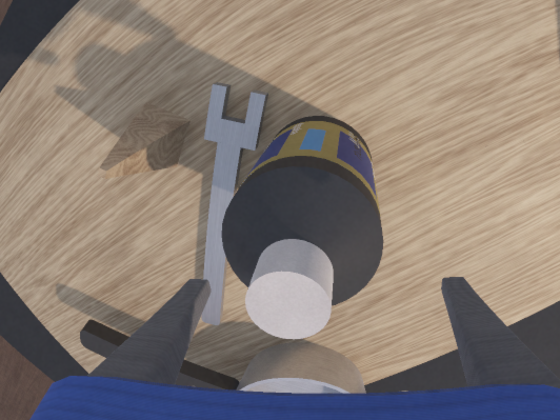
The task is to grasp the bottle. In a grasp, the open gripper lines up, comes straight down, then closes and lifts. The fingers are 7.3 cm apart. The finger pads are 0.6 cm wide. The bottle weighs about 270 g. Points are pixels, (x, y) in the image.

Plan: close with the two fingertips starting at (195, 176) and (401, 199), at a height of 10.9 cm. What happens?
The fingers miss it, and close on air.
